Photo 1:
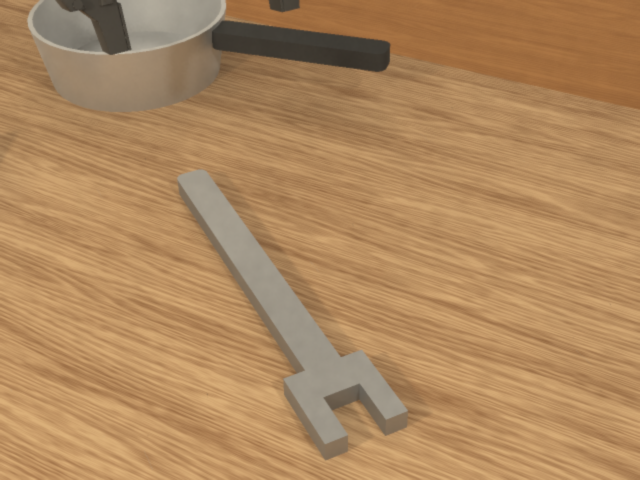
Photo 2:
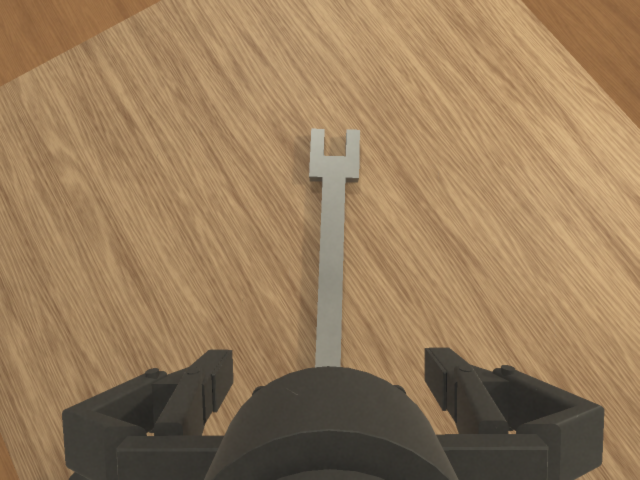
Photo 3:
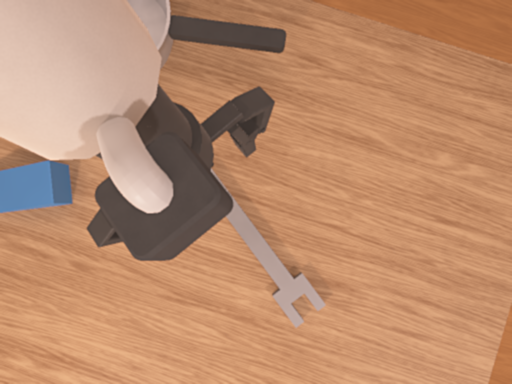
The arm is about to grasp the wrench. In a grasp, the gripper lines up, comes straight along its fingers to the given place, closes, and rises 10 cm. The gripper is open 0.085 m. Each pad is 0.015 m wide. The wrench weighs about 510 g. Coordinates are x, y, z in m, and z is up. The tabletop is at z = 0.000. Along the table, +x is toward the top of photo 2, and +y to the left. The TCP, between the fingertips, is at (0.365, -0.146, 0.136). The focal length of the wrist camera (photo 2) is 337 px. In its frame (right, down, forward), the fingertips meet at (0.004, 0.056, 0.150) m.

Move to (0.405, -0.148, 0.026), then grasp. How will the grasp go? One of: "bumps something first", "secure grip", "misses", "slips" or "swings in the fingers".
misses

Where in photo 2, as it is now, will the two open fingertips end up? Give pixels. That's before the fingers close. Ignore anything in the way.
(277, 289) and (384, 288)
